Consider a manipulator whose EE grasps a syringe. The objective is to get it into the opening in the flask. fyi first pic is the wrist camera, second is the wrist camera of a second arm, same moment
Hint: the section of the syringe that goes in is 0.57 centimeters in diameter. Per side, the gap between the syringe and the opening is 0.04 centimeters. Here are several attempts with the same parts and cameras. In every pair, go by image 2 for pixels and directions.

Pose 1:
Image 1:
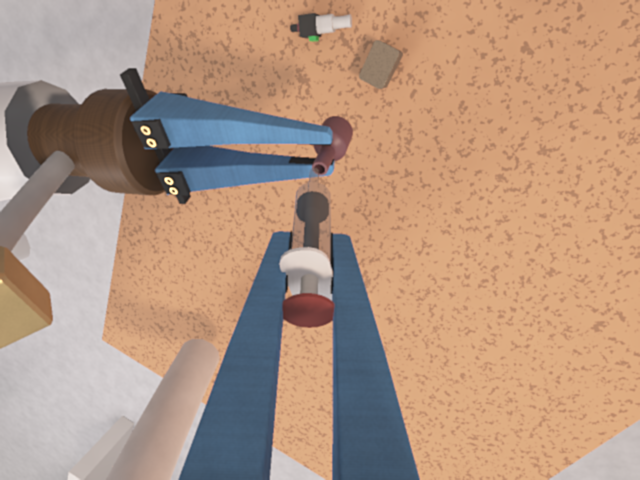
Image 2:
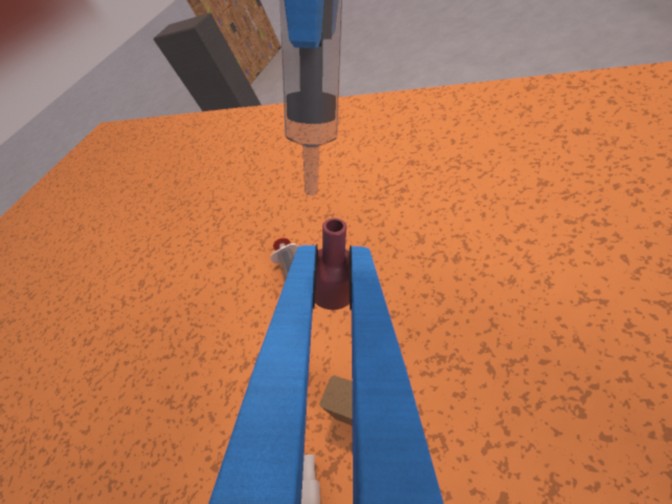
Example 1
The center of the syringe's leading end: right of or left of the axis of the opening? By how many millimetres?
left, 8.4 mm
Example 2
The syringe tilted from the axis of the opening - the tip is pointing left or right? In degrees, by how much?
left, 1 degree
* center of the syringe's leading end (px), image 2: x=311, y=192

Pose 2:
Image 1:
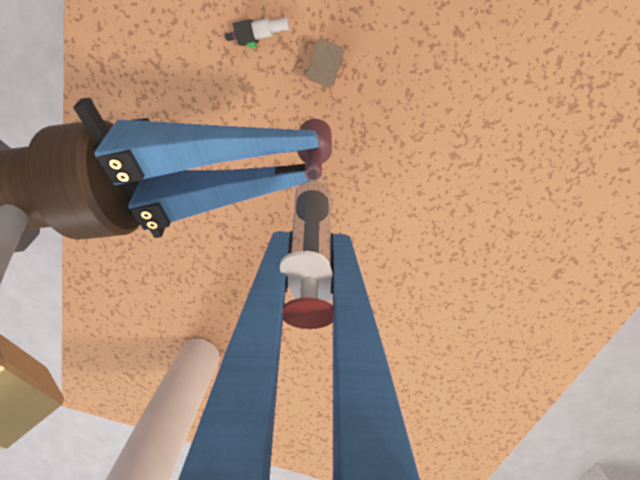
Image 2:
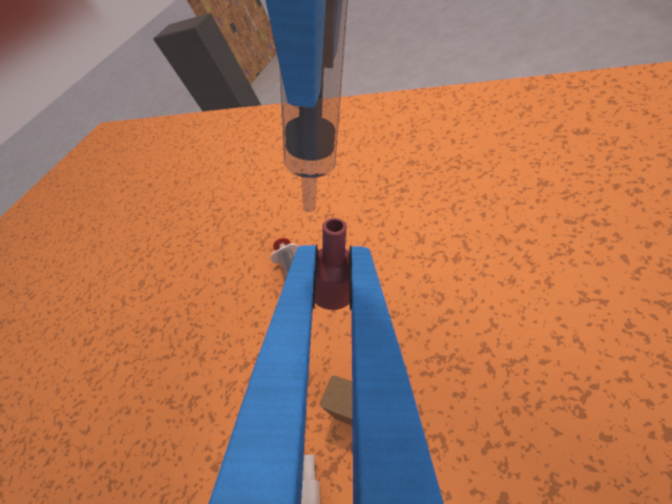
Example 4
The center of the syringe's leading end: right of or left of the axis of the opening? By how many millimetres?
left, 9.3 mm
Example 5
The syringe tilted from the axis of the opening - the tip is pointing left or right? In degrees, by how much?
left, 2 degrees
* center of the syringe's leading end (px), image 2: x=309, y=207

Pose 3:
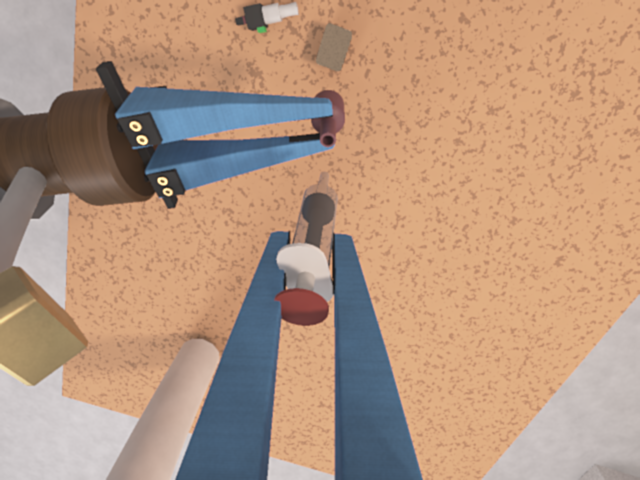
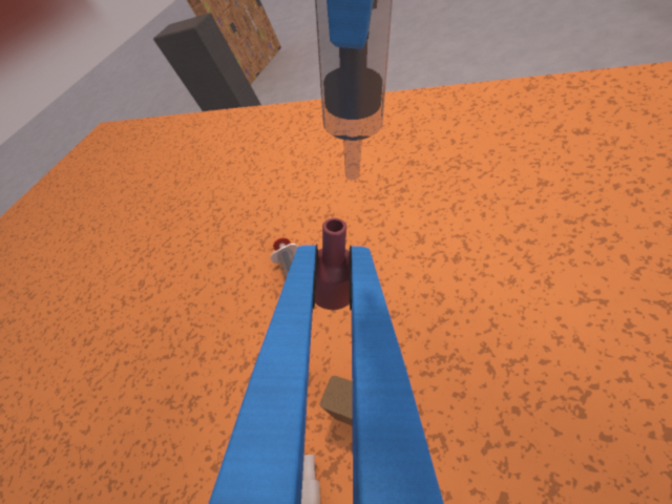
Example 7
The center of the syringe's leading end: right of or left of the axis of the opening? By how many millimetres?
right, 5.1 mm
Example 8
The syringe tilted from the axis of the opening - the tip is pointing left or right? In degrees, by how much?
right, 3 degrees
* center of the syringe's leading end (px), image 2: x=352, y=175
